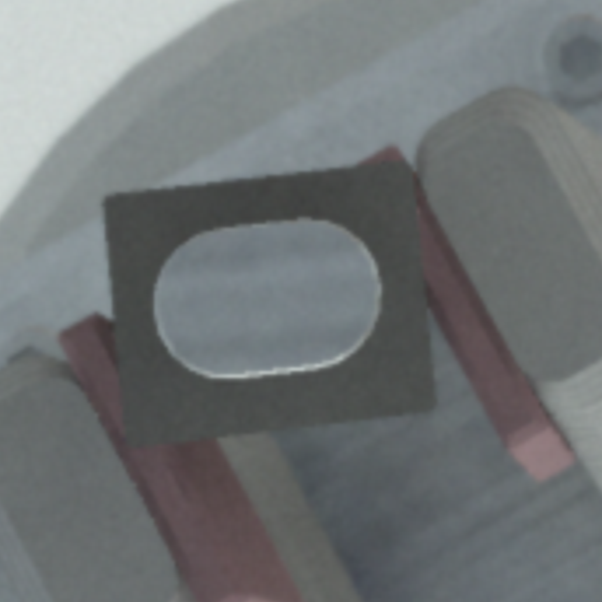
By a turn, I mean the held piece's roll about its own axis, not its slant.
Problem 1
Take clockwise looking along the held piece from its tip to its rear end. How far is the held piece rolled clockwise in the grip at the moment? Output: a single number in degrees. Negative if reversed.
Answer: 23
